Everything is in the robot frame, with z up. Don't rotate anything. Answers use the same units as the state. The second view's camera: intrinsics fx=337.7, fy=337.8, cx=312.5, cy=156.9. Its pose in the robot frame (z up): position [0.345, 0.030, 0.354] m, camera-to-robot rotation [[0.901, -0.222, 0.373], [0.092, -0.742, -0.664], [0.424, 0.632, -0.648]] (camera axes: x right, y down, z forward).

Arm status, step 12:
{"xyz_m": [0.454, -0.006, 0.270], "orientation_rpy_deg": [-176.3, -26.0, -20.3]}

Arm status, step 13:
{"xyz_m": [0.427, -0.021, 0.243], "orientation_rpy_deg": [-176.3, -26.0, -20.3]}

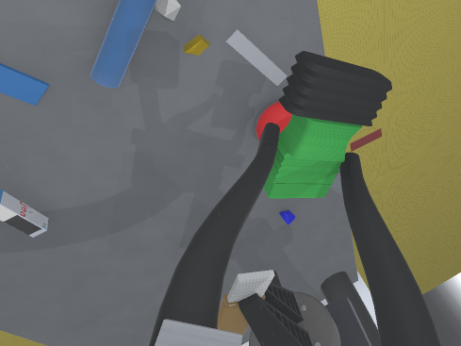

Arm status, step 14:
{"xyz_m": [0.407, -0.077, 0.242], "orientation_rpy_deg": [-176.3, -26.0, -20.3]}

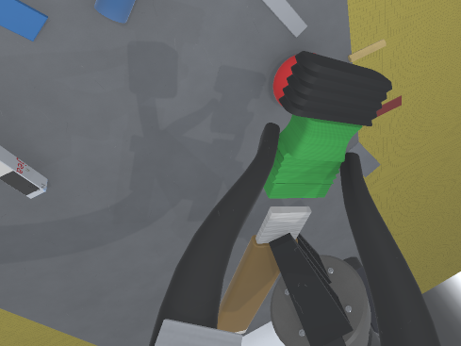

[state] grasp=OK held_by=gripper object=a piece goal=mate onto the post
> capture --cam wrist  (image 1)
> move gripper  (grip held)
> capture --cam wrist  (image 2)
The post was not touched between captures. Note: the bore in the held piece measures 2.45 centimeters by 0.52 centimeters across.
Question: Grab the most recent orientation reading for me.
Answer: [-176.3, -26.0, -20.3]

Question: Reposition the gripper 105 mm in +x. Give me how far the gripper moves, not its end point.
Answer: [0.105, 0.000, 0.000]
